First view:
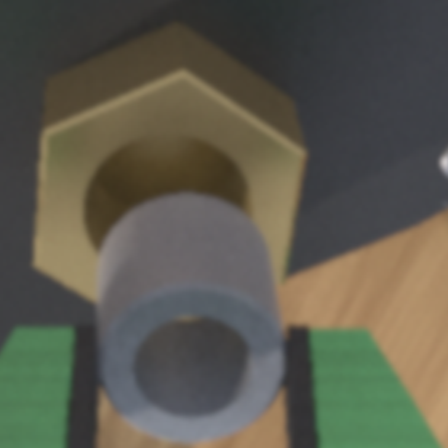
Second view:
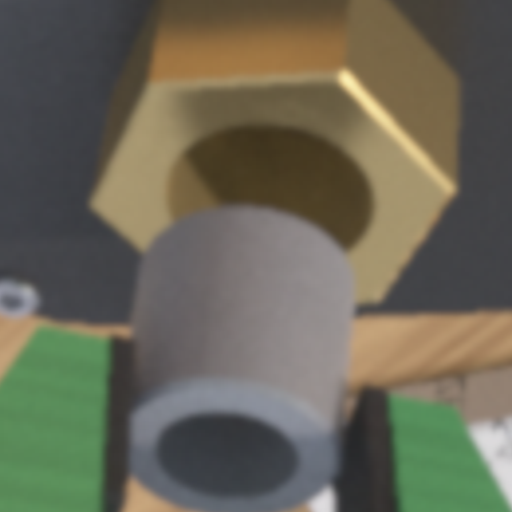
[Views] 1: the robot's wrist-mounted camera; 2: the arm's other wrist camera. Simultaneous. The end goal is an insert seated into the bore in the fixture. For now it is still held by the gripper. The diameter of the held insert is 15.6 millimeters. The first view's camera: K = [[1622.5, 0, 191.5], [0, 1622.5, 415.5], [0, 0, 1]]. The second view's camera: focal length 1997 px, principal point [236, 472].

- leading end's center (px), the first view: [184, 272]
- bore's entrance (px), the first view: [167, 212]
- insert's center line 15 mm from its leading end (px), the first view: [193, 363]
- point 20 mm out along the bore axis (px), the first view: [176, 322]
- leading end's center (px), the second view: [247, 282]
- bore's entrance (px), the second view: [269, 201]
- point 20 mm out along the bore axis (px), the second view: [246, 408]
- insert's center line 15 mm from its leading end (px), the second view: [227, 447]
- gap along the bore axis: 9.5 mm
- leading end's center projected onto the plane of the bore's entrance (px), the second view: [258, 187]
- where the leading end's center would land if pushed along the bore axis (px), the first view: [180, 222]

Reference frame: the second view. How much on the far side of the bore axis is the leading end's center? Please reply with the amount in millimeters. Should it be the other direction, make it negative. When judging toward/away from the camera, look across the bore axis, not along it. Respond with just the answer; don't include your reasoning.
-1.3
